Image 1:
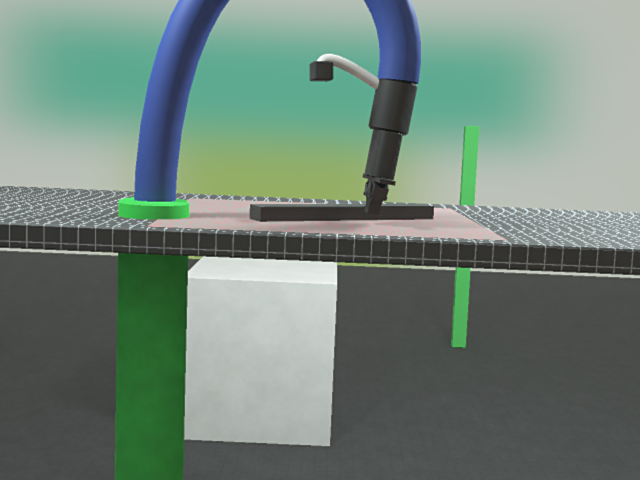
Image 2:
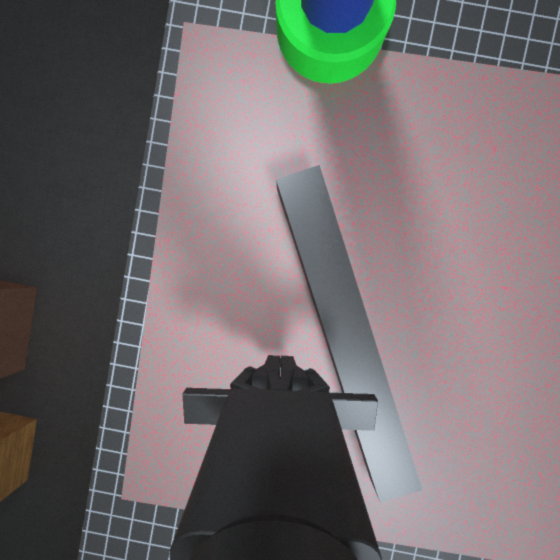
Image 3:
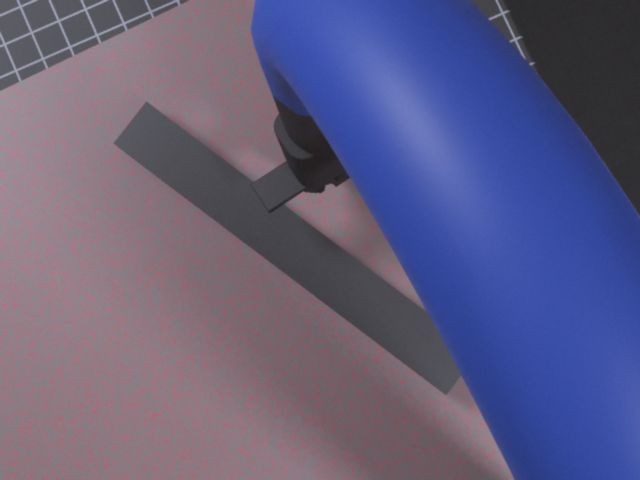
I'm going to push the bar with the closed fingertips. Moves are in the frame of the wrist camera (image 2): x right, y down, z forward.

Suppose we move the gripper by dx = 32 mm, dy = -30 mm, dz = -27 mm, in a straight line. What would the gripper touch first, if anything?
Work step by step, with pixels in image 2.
Path of the gripper's tip: (280, 364) to (328, 335)
Height above the table: 14 mm to 39 mm
Nothing is in the way.
Answer: Nothing

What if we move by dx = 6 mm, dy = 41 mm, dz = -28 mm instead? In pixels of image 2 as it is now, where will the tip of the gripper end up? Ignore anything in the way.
(289, 443)

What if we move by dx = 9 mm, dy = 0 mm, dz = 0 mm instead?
(291, 364)

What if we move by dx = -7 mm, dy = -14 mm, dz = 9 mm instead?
(272, 342)
